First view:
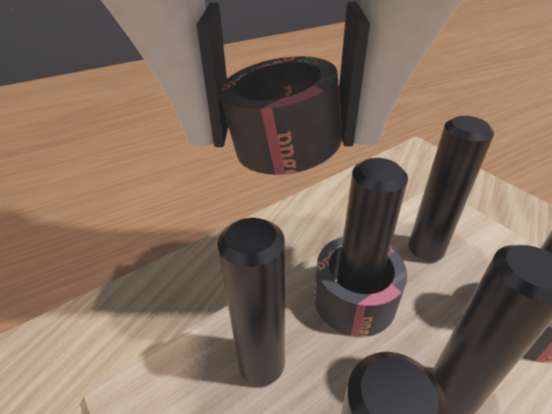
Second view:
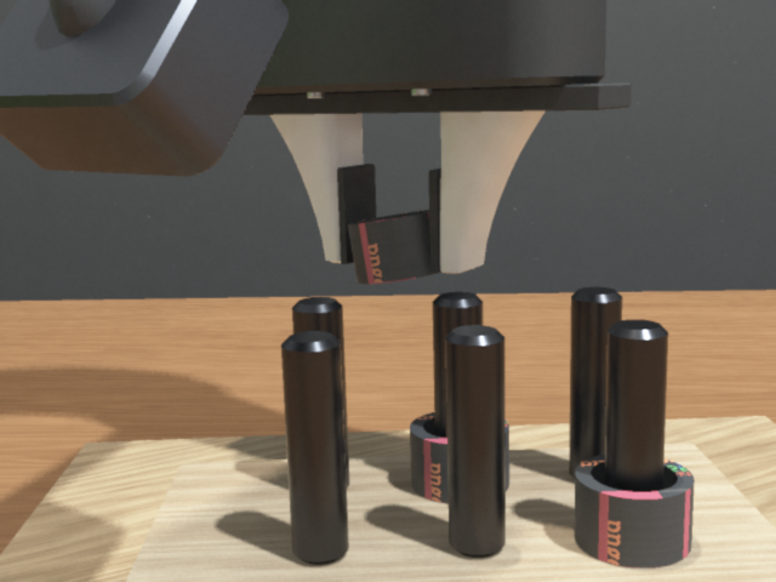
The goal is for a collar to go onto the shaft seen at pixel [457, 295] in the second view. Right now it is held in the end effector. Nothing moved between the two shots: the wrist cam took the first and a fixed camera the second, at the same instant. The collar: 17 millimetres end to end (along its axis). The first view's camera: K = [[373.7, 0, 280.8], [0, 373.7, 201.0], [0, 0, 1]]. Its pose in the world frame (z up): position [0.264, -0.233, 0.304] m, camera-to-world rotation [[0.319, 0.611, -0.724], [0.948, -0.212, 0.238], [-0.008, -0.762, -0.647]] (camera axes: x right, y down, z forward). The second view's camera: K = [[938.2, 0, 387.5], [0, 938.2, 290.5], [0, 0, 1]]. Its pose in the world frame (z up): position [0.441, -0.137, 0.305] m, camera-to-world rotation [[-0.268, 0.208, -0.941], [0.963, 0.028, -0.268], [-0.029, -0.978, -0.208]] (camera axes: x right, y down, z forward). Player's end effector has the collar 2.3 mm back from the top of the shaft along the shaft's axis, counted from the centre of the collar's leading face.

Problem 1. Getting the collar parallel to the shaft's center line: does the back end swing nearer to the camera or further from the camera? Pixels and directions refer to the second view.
nearer
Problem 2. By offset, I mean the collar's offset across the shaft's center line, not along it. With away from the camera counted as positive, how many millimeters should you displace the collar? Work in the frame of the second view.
-18.9 mm
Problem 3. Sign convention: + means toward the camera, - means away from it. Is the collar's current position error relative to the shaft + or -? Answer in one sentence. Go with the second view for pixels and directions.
The error is -.
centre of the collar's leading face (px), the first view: (288, 143)
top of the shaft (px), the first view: (381, 169)
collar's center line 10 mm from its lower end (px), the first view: (282, 107)
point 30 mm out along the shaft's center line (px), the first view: (406, 40)
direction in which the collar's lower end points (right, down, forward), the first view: [0.17, 0.75, 0.64]
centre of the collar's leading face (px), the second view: (404, 274)
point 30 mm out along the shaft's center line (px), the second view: (455, 182)
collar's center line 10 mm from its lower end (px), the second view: (398, 240)
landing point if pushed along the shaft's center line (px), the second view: (404, 282)
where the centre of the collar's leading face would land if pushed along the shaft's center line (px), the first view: (288, 150)
